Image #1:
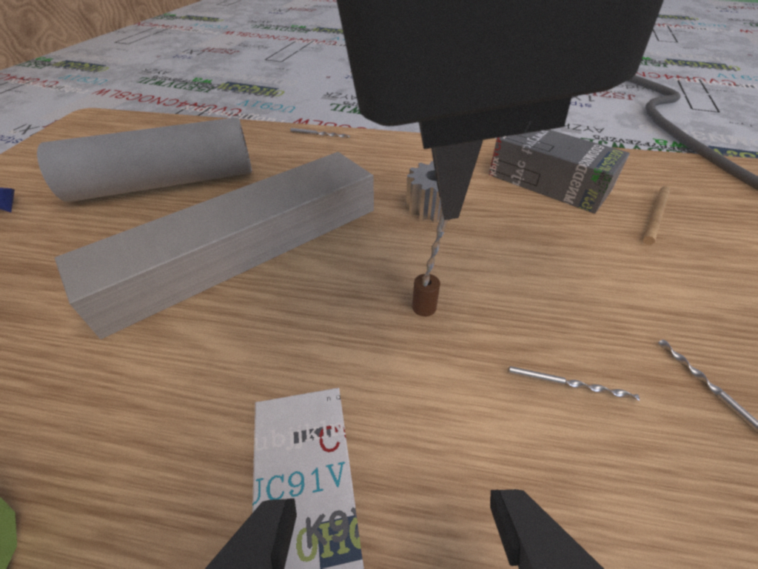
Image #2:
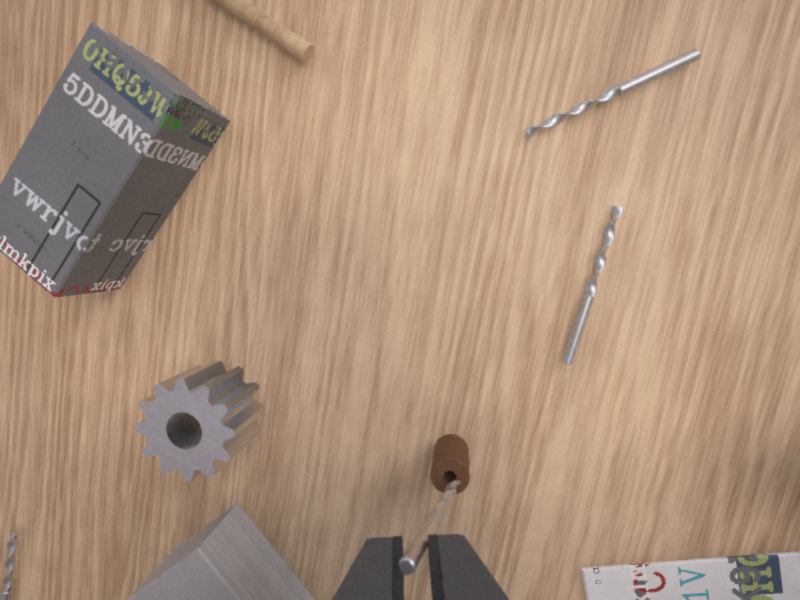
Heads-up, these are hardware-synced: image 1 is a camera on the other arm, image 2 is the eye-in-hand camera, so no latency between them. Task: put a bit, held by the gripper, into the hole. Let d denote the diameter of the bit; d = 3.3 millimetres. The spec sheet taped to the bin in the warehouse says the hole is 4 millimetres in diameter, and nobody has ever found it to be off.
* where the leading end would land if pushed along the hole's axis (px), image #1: (424, 284)
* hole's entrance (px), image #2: (449, 477)
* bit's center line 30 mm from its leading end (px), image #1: (442, 223)
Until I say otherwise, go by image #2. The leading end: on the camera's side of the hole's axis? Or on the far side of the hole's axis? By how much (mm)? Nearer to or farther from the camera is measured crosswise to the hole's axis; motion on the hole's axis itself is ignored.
far side, 1.5 mm
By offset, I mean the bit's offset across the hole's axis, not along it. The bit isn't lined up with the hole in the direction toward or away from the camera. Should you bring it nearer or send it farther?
Nearer
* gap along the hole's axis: 0.4 mm
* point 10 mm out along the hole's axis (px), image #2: (448, 495)
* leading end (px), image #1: (424, 284)
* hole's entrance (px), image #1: (427, 282)
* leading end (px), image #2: (455, 483)
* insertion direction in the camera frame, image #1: [0.00, 0.69, 0.72]
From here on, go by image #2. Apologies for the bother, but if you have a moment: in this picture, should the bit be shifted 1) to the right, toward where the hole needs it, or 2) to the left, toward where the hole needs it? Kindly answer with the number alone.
2
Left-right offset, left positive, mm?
-1.8 mm
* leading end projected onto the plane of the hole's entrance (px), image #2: (455, 482)
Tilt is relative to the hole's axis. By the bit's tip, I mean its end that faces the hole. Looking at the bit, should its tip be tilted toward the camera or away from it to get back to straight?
toward
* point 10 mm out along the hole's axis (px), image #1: (429, 265)
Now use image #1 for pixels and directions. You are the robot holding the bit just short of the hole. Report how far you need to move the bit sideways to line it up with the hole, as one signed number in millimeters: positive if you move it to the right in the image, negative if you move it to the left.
+1.2 mm
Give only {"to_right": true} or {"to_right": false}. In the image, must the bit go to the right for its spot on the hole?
{"to_right": true}
